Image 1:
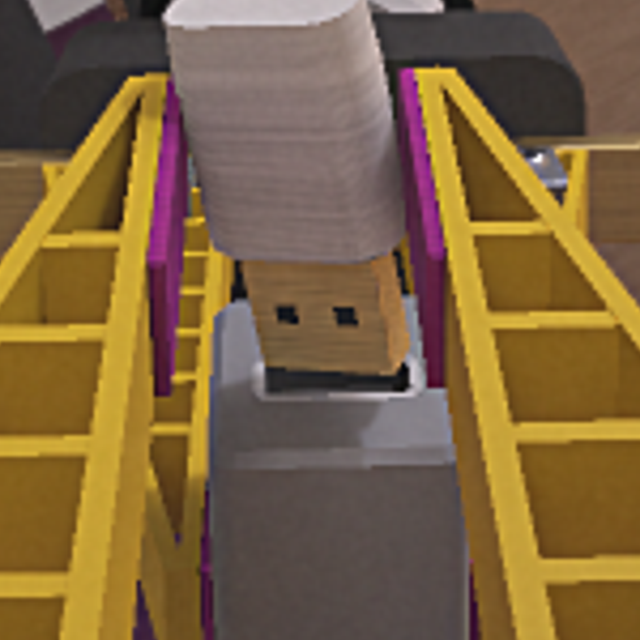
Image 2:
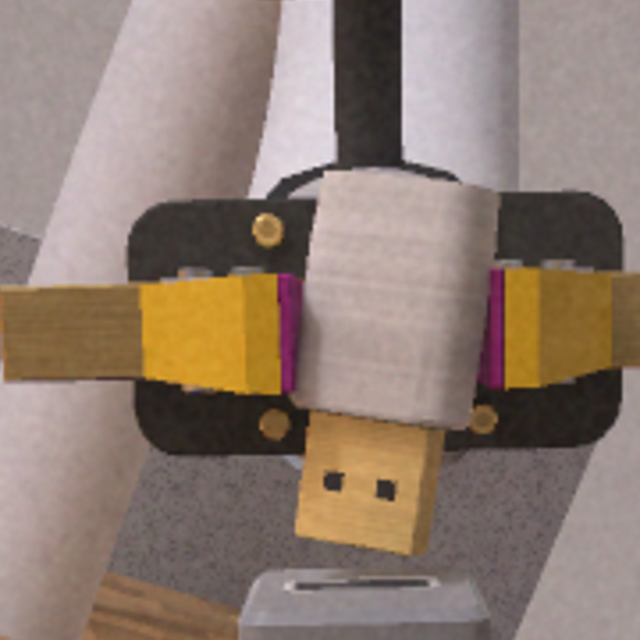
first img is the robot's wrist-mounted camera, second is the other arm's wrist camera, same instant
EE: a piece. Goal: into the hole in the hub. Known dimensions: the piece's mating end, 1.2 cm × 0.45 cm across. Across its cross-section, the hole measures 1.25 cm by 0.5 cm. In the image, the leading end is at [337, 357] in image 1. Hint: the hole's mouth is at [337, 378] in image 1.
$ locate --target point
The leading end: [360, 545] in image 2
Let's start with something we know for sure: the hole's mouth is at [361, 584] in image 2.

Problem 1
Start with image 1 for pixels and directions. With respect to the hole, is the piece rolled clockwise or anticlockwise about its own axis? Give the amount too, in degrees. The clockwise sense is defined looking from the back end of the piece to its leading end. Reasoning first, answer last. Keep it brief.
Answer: Across its leading end, its midline runs from [273, 353] to [404, 361]
Matched to the hole, that would run from [268, 369] to [407, 345]
So it's rolled about 22° clockwise
Answer: 22° clockwise

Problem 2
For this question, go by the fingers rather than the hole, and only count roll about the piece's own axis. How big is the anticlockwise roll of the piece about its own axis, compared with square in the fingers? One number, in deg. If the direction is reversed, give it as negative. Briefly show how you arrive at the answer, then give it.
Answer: Across its leading end, its midline runs from [273, 353] to [404, 361]
Square in the fingers, that would run from [268, 369] to [407, 345]
So it's rolled about 22° clockwise
Answer: -22

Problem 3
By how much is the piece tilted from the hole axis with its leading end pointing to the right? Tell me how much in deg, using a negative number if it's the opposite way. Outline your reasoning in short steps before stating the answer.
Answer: Leading end at [337, 357]
30 mm back along its center line: [270, 38]
If it were straight, that would be at [331, 28]
The difference has a component of 61.3 px to the left
At about 12.67 px/mm, that's 61.3 / 12.67 = 4.8 mm
Its back end leans asin(4.8 / 30) = 9° that way, so its leading end points to the right
Answer: 9

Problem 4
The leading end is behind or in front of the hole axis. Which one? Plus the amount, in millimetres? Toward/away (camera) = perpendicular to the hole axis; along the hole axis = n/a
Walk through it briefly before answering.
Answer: Image 1: leading end at [337, 357], hole at [337, 378]
Image 2: leading end at [360, 545], hole at [361, 584]
Let g be the gap along the axis, d the offset away from image 1's camera, and s the offset to the right in image 1
s ≈ 0.1 mm
In image 1 it looks 1.7 mm out along the axis: 0.85 g + 0.53 d = 1.7
In image 2 it looks 3.7 mm out along the axis: 0.99 g - 0.15 d = 3.7
Solving: g = 3.4 mm, d = -2.2 mm
Answer: 2.2 mm in front
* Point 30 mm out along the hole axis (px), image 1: [331, 56]
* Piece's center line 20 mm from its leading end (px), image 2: [390, 330]
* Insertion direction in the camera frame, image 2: [0.02, 0.98, 0.21]
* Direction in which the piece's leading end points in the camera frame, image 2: [-0.14, 0.97, 0.18]
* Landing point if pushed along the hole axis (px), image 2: [361, 581]
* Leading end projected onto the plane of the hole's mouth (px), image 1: [338, 391]

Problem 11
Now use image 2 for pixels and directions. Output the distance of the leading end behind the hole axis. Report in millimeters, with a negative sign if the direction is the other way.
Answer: 2.2
